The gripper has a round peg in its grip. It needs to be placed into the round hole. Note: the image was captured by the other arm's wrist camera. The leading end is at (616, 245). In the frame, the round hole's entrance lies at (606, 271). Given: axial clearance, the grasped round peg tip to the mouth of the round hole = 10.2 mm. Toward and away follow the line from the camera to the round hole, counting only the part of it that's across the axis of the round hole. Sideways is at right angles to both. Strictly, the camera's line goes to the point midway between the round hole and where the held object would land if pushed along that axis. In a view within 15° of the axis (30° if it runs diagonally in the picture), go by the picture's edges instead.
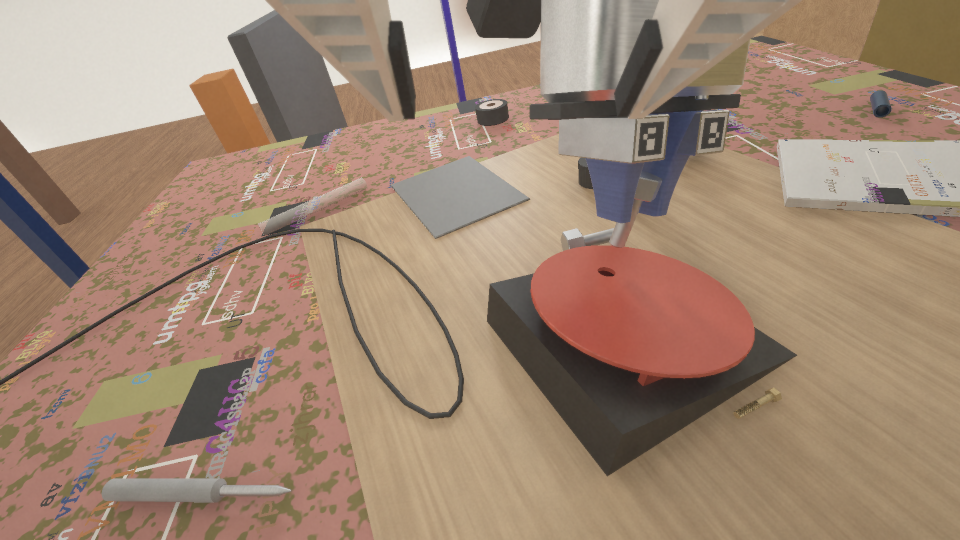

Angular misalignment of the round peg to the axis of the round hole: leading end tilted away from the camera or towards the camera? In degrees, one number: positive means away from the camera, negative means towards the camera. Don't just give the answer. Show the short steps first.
If it were straight, the round peg would be seen about 64° from end-on
It's seen about 71° from end-on
Its tail end leans 71 - 64 = 7° away from the camera, so its leading end points towards the camera
So: -7
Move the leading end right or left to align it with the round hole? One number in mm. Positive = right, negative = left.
-1.3
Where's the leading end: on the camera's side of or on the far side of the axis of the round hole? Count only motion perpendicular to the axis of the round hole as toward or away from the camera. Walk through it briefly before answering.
Leading end at (616, 245), round hole at (606, 271)
Gap along the axis ≈ 10.2 mm
Pushed straight in, it lands at (611, 263)
Its miss has a component of 9.4 px away from the camera
Scale that way ≈ 1.0 px/mm
Offset = 9.4 / 1.0 = 9.4 mm
So: Far side
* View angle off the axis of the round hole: 60°
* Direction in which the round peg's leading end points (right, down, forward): [-0.20, 0.86, 0.48]
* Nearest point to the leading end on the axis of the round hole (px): (611, 253)
